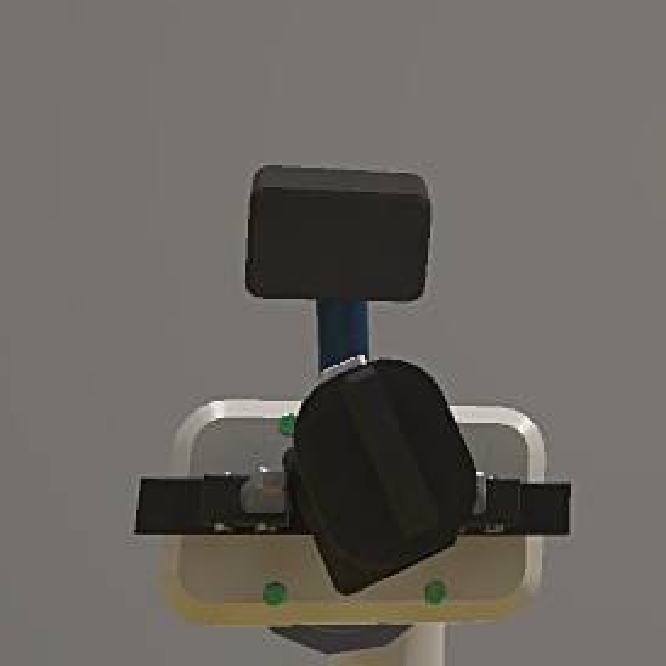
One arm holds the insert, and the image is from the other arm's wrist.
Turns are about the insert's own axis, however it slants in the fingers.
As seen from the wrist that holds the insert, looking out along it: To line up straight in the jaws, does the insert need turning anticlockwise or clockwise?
Anticlockwise
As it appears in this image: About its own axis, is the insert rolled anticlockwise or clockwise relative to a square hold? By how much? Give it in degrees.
Anticlockwise, 27 degrees
